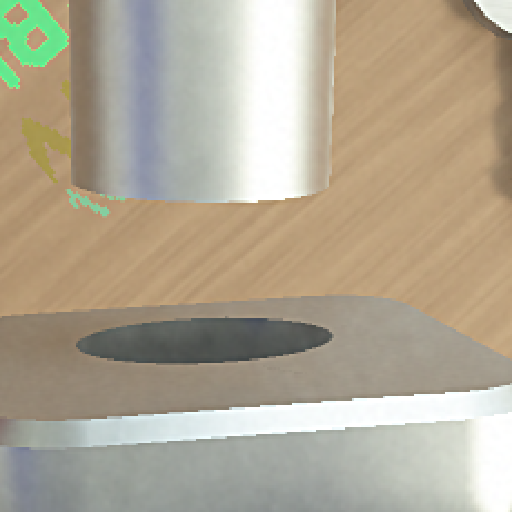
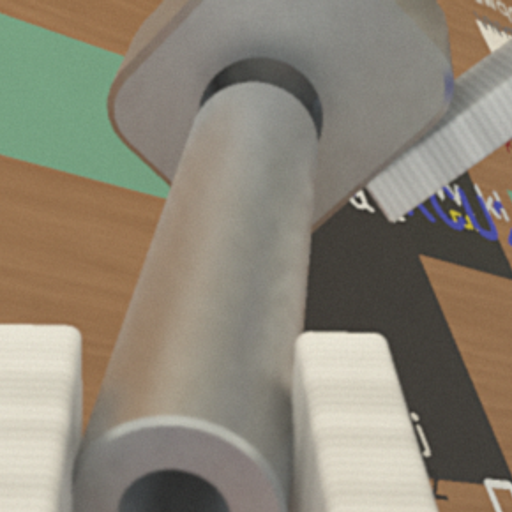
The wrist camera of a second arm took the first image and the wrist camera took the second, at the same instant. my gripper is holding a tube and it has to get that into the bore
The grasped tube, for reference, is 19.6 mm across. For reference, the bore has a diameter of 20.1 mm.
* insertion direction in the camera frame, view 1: [0.04, 0.95, 0.30]
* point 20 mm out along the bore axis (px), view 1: [194, 73]

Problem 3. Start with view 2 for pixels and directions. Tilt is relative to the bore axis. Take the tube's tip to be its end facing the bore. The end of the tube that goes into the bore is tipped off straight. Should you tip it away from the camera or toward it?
toward
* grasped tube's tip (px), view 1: [200, 182]
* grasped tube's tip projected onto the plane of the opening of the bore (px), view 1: [206, 338]
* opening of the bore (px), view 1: [204, 339]
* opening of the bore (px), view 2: [260, 119]
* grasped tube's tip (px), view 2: [253, 146]
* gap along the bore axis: 12.0 mm
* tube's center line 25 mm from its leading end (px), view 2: [241, 201]

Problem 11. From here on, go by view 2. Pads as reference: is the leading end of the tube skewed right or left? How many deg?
7° right
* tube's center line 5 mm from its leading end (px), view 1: [201, 114]
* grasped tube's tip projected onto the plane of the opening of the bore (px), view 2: [259, 118]
